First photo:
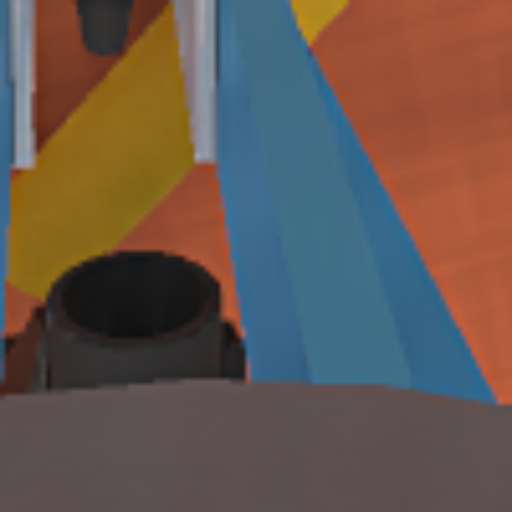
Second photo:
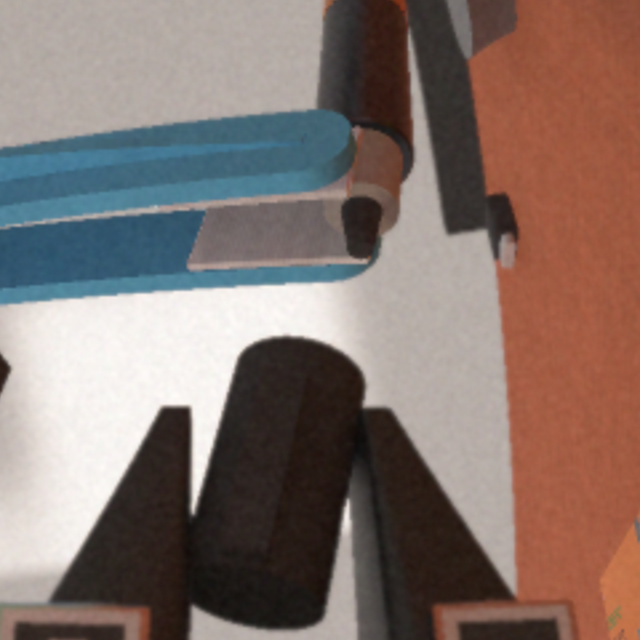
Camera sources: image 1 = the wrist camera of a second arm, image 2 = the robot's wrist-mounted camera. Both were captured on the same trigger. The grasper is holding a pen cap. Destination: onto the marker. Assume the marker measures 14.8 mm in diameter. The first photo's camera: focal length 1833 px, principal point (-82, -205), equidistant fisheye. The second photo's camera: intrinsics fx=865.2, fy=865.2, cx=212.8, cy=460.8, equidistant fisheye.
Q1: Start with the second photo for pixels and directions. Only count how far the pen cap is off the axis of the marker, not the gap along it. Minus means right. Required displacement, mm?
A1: -8.0 mm
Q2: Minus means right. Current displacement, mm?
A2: 8.0 mm
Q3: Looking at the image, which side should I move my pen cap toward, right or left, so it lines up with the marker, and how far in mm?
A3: Right, 8.0 mm
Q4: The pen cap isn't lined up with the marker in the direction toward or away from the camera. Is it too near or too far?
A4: Too near
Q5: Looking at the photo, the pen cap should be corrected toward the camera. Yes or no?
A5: No
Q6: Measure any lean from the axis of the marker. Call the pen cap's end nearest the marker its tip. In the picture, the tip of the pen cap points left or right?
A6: right
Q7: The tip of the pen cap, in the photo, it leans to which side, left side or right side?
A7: right
